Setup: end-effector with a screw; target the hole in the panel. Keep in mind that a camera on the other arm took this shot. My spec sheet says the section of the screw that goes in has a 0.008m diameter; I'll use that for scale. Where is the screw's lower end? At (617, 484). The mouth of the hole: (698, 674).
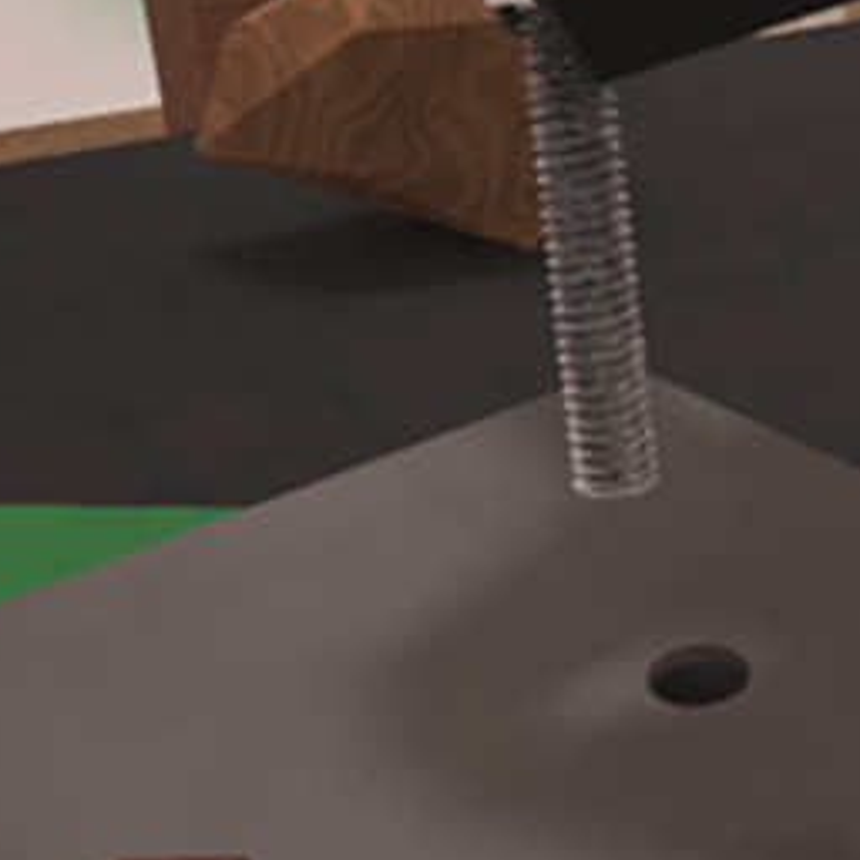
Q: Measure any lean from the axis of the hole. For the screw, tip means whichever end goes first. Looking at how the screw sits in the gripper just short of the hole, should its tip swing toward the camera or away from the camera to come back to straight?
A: Its tip should swing 9° away from the camera.

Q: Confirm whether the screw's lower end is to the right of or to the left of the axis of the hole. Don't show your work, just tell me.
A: Left

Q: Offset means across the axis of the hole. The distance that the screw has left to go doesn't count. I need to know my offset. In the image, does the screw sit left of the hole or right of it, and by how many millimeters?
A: Left of it, 6 mm

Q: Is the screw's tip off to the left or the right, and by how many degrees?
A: The right, 2°

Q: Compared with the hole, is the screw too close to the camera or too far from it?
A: Too far

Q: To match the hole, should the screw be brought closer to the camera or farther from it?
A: Closer
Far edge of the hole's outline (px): (695, 645)
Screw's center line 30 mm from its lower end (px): (579, 164)
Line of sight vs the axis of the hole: 55°
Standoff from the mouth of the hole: 12 mm
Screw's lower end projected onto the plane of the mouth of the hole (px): (626, 599)
